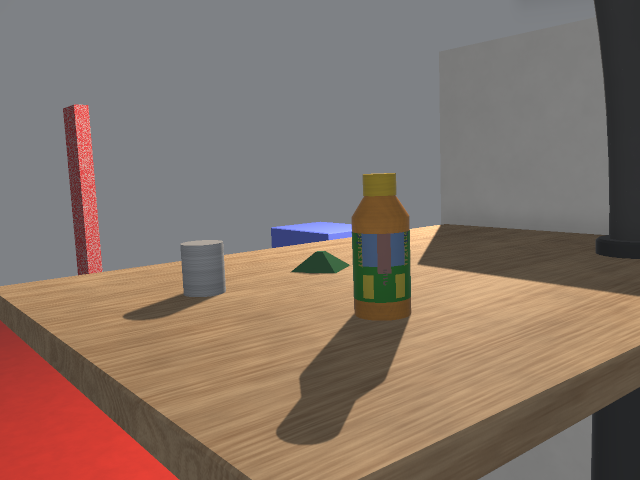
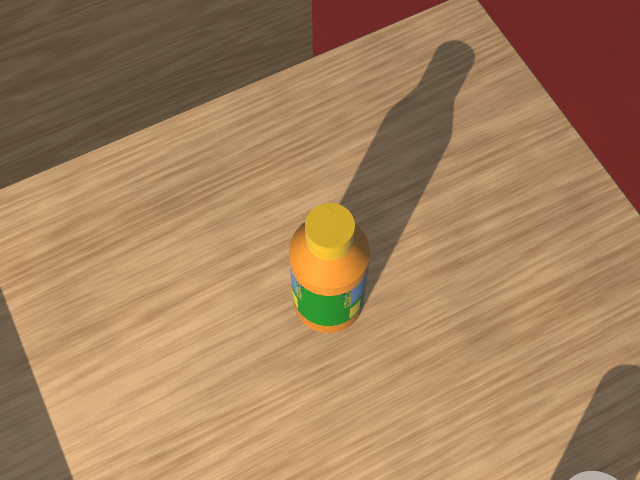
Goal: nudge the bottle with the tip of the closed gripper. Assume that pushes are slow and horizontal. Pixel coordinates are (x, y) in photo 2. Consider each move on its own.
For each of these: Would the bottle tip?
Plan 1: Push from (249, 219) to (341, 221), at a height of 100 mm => Yes
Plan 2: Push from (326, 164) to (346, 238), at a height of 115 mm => Yes
